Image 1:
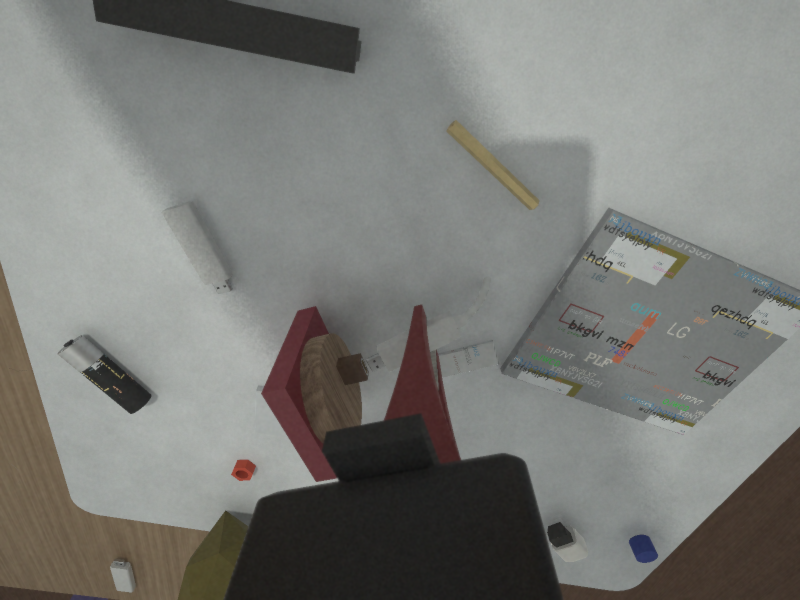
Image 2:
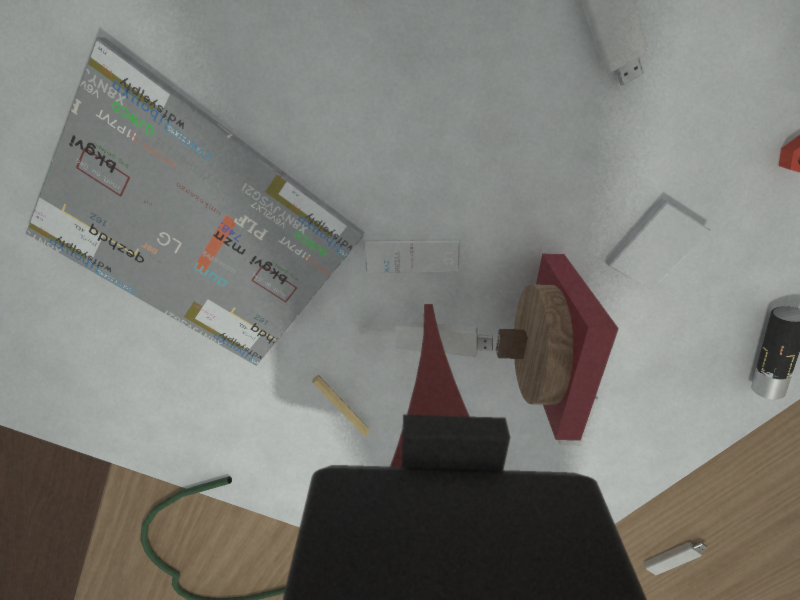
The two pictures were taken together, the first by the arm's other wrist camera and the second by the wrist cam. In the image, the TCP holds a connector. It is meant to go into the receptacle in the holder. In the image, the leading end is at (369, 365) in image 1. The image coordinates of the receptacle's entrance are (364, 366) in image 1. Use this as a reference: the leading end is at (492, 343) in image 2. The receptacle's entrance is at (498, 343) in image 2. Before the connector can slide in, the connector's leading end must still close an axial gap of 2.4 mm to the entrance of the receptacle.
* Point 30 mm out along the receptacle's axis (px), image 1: (425, 353)
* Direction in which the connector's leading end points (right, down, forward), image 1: [-0.90, 0.44, 0.00]
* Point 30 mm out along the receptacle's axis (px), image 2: (432, 341)
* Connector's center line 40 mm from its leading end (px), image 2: (408, 335)
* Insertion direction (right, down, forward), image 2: [1.00, 0.03, -0.02]
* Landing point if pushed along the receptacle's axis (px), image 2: (498, 343)
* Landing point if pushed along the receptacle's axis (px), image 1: (364, 366)

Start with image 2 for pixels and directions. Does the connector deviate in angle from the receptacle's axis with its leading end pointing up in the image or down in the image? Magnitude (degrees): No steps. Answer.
Down, 4°

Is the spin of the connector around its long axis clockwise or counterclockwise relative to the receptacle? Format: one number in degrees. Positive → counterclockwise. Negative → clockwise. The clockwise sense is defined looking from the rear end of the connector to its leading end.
0

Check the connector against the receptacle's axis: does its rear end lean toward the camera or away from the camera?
Away

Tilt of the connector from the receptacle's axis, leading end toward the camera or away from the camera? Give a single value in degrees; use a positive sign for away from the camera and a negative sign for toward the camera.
-15
